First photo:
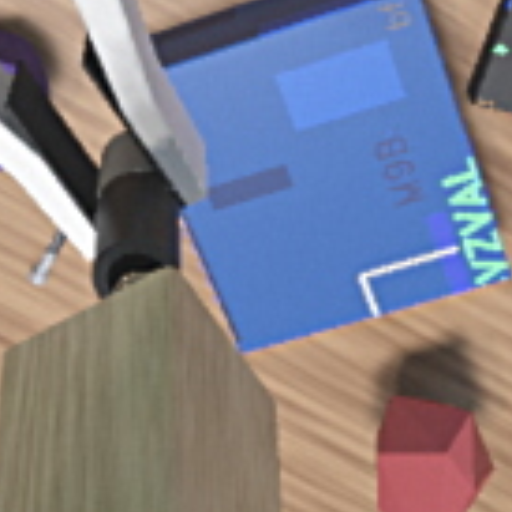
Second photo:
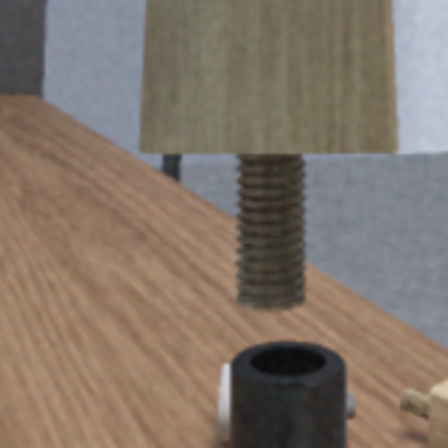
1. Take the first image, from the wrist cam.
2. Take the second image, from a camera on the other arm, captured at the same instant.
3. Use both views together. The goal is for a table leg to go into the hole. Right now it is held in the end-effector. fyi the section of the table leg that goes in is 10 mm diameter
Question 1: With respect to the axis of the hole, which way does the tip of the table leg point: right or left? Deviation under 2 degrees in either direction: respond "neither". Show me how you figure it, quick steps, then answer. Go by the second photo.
Tip at x=271, y=300
30 mm back along its center line: x=271, y=80
If it were straight, that would be at x=271, y=80
The difference has a component of 0.0 px right
At about 7.28 px/mm, that's 0.0 / 7.28 = 0.0 mm
Its rear end leans asin(0.0 / 30) = 0° that way
=> neither

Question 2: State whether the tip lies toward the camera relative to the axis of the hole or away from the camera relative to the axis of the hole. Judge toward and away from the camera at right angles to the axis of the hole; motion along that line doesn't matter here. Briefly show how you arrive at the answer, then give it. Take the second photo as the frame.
The second photo: tip at x=271, y=300, hole at x=288, y=361
The first photo: tip at x=141, y=295, hole at x=136, y=278
Let g be the gap along the axis, d the offset away from the second photo's camera, and s the offset to the right in the second photo
s ≈ -2.4 mm
In the second photo it looks 7.6 mm out along the axis: 0.93 g + 0.36 d = 7.6
In the first photo it looks 0.9 mm across the axis (right is positive): 0.56 d - 0.83 s = 0.9
Solving: g = 8.9 mm, d = -1.9 mm
=> toward

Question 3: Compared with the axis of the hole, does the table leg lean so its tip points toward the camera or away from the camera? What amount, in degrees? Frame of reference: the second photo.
0 degrees

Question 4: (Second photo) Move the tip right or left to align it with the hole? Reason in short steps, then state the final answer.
Tip at x=271, y=300, hole at x=288, y=361
Gap along the axis ≈ 8.9 mm
Pushed straight in, it lands at x=271, y=366
Its miss has a component of 17.2 px left
Scale that way ≈ 7.27 px/mm
Offset = 17.2 / 7.27 = 2.4 mm
=> right
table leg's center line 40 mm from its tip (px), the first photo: x=138, y=462
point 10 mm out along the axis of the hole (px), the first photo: x=135, y=312
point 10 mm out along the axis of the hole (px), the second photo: x=288, y=288
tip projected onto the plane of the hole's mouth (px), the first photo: x=142, y=265
